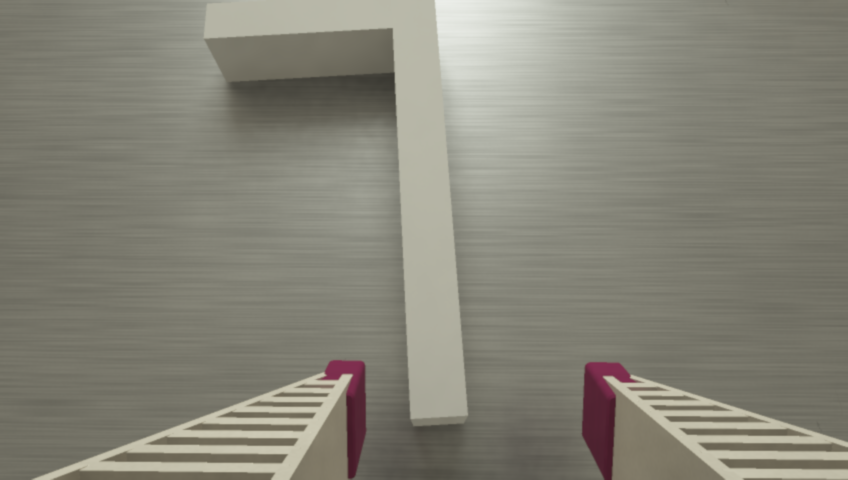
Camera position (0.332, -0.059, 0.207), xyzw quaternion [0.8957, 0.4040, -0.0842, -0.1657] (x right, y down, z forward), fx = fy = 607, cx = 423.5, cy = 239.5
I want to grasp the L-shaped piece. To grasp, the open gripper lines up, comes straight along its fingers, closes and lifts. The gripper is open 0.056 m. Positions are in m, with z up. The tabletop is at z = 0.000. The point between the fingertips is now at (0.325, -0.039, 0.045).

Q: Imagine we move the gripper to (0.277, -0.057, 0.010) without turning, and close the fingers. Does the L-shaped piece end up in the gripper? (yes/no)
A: no

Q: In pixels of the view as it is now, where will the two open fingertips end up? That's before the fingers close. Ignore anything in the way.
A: (243, 338) and (413, 339)

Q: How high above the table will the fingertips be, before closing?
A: 0.010 m
